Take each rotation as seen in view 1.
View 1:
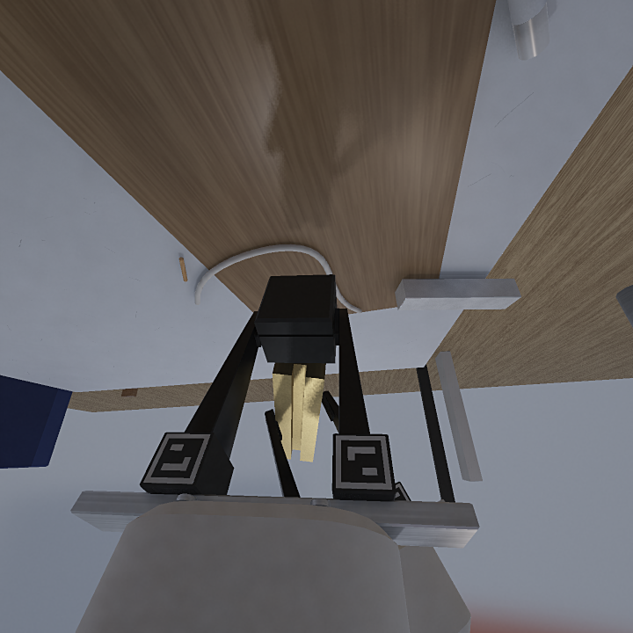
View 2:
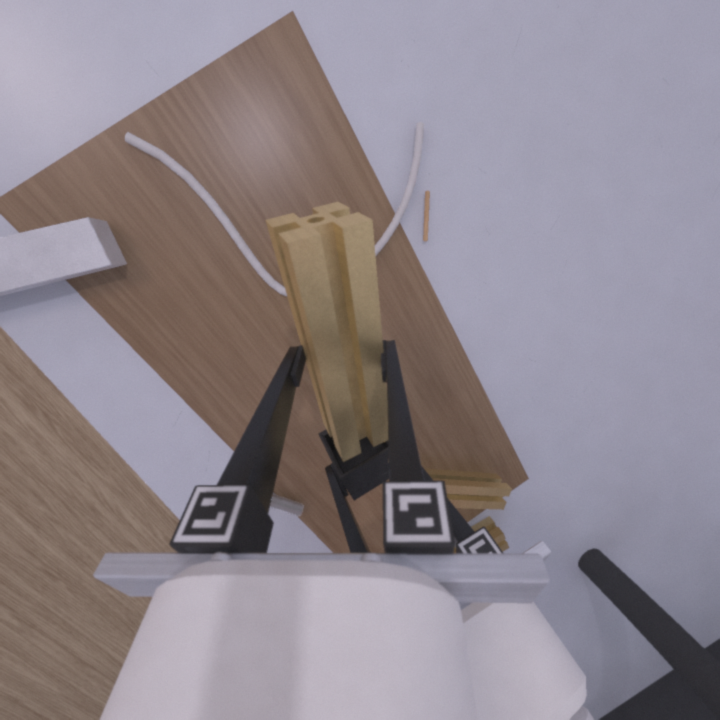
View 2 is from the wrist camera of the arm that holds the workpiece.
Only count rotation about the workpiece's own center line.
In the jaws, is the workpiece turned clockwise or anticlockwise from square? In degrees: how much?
clockwise, 28°
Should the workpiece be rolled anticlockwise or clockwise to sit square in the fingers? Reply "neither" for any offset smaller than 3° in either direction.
anticlockwise
